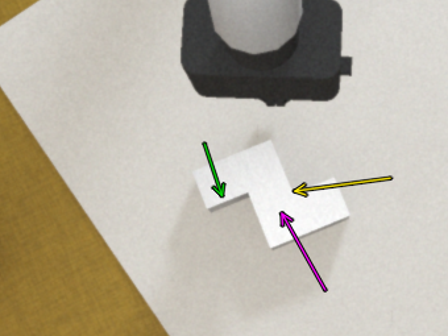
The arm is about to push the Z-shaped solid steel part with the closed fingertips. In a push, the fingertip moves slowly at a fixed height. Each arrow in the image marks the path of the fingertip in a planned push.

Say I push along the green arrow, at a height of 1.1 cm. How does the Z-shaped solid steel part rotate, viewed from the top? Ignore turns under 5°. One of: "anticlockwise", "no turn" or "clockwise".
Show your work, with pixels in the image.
The push goes from (204, 143) to (221, 195).
In the image, it goes mostly down.
The center of mass is at (271, 195).
The push's line passes left of the center of mass.
Pushing down, left of the center of mass, turns it counterclockwise.
Answer: anticlockwise
